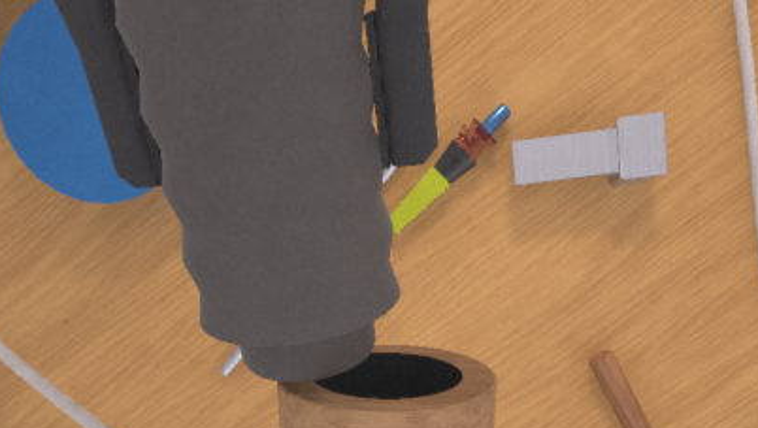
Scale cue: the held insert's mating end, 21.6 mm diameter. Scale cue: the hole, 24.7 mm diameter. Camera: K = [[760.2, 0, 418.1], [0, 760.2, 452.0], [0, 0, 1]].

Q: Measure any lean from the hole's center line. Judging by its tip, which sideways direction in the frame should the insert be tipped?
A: Left
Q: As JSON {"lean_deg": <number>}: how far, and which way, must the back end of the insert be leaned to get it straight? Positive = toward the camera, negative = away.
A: {"lean_deg": -9}
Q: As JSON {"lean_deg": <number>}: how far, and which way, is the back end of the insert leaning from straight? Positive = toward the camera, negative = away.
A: {"lean_deg": 9}
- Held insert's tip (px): (310, 351)
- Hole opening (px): (387, 373)
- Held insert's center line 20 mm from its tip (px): (286, 229)
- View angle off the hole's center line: 72 deg
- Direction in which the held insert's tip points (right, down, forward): [0.10, 0.83, 0.55]
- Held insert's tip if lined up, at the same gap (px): (387, 353)
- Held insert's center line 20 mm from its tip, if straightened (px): (305, 223)
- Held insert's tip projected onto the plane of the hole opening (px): (311, 372)
